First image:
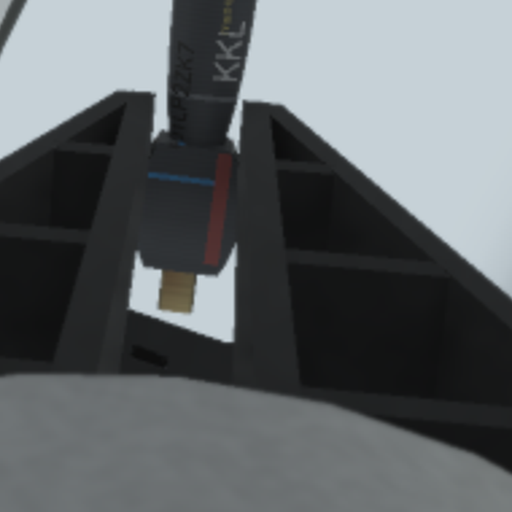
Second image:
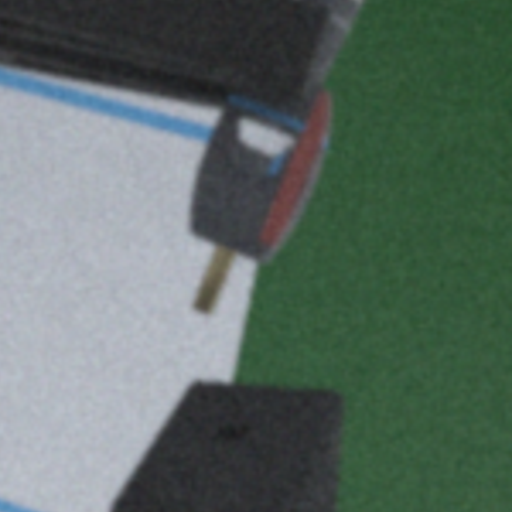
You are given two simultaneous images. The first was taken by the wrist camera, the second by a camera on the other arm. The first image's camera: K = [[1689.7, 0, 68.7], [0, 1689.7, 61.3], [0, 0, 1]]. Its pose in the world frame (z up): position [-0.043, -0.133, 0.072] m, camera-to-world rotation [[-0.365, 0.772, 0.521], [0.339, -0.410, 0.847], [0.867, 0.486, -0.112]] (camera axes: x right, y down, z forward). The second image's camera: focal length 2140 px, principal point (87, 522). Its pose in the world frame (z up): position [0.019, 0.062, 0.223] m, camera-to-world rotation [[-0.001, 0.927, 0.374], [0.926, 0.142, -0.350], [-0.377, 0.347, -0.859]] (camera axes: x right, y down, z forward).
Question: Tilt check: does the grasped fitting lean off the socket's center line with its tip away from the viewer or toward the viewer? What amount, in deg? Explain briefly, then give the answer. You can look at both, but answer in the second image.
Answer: If it were straight, the grasped fitting would be seen about 78° from end-on
It's seen about 89° from end-on
Its rear end leans 89 - 78 = 11° away from the viewer, so its tip points toward the viewer
So: Toward, 11°
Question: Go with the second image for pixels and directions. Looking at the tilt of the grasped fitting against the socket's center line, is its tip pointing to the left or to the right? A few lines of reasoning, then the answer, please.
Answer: Tip at (201, 312)
10 mm back along its center line: (252, 189)
If it were straight, that would be at (208, 181)
The difference has a component of 44.5 px to the right
At about 13.32 px/mm, that's 44.5 / 13.32 = 3.3 mm
Its rear end leans asin(3.3 / 10) = 19° that way, so its tip points to the left
So: Left
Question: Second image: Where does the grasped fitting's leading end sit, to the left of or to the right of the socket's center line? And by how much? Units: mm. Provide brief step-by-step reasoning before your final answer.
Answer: Tip at (201, 312), socket at (231, 432)
Gap along the axis ≈ 9.2 mm
Pushed straight in, it lands at (195, 429)
Its miss has a component of 35.7 px to the left
Scale that way ≈ 12.94 px/mm
Offset = 35.7 / 12.94 = 2.8 mm
So: Left, 2.8 mm
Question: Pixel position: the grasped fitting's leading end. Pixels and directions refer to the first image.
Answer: (174, 309)
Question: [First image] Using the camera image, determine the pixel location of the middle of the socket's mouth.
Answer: (149, 356)
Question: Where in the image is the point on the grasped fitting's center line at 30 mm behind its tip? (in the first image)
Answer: (210, 32)
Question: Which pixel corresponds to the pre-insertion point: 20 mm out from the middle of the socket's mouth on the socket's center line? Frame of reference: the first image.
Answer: (209, 216)
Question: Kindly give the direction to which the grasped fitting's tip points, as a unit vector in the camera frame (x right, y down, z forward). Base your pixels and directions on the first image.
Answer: [-0.11, 0.97, 0.21]
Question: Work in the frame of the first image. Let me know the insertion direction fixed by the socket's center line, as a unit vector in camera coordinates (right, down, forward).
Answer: [-0.29, 0.81, 0.51]
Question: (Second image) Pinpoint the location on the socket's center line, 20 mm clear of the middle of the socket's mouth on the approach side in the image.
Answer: (245, 172)
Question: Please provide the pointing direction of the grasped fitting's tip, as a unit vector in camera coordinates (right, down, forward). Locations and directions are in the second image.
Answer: [-0.38, 0.92, 0.12]
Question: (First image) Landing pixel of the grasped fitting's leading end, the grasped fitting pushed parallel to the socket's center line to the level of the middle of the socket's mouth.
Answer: (147, 372)
